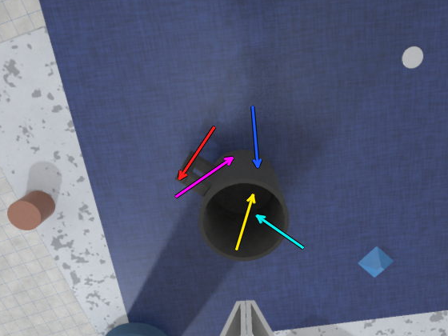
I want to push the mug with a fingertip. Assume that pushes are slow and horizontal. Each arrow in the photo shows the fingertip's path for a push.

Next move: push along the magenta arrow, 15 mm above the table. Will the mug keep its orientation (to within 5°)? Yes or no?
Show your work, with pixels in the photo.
The push goes from [176, 196] to [232, 157].
In the photo, it goes mostly right.
The center of mass is at [237, 193]. Projected to the push's height, it's at [237, 185].
The push's line passes above the center of mass.
Pushing right, above the center of mass, turns it clockwise.
Answer: No
